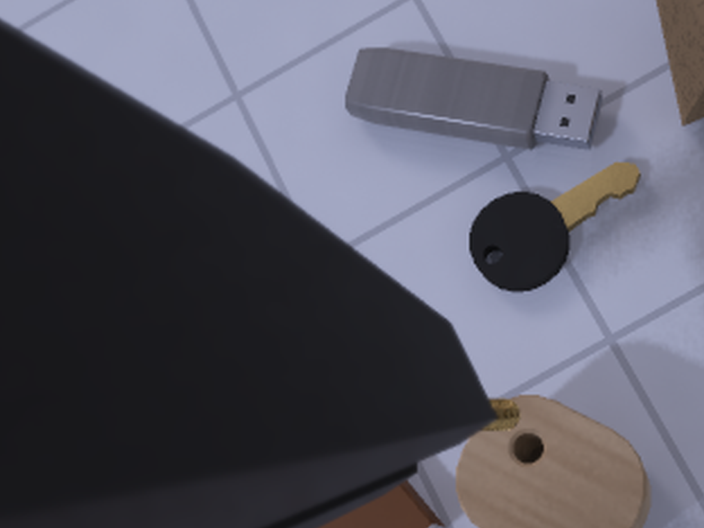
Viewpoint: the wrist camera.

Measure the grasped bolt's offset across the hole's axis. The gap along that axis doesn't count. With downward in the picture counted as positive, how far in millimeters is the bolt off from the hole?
-2.6 mm
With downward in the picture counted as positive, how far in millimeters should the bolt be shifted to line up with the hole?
+2.6 mm
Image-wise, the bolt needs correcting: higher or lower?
Lower
